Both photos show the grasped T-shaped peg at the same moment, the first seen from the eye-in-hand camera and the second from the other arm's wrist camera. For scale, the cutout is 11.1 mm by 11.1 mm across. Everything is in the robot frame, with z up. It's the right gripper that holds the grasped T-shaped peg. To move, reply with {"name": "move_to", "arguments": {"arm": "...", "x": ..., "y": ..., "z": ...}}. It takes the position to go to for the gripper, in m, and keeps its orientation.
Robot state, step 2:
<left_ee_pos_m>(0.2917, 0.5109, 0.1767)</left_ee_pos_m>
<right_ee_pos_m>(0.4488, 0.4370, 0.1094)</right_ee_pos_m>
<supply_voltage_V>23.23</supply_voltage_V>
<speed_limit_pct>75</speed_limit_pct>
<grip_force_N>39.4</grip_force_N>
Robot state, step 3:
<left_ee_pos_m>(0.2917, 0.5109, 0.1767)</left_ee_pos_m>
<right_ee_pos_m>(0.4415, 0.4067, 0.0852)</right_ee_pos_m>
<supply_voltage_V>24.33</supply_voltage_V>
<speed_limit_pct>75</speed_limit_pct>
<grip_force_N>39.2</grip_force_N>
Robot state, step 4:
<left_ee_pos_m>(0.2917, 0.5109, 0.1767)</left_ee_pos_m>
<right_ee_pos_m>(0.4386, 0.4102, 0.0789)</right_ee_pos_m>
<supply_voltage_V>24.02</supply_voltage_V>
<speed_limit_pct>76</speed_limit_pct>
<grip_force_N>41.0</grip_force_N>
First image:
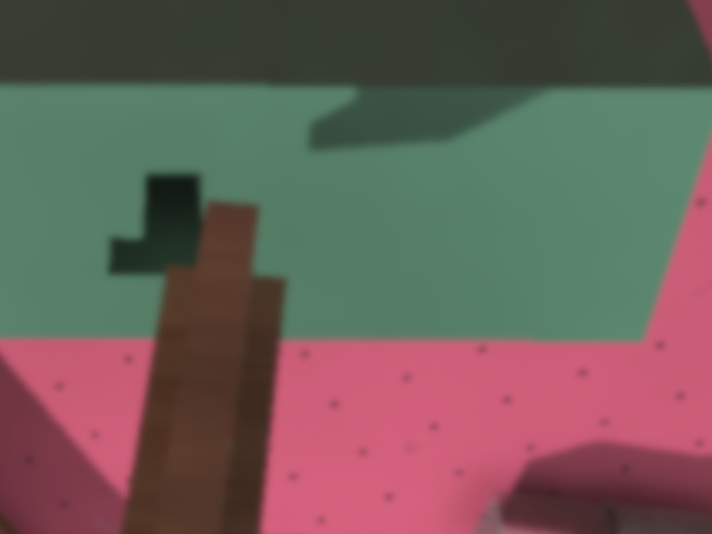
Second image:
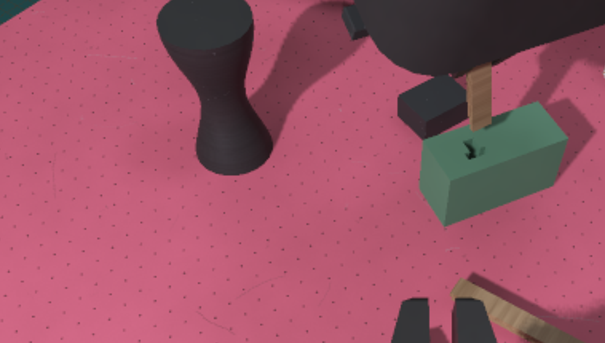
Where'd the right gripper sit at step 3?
(0.4415, 0.4067, 0.0852)
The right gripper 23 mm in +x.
{"name": "move_to", "arguments": {"arm": "right", "x": 0.4616, "y": 0.4102, "z": 0.0789}}
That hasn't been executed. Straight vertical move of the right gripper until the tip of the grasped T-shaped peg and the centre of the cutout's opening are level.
{"name": "move_to", "arguments": {"arm": "right", "x": 0.4386, "y": 0.4102, "z": 0.0683}}
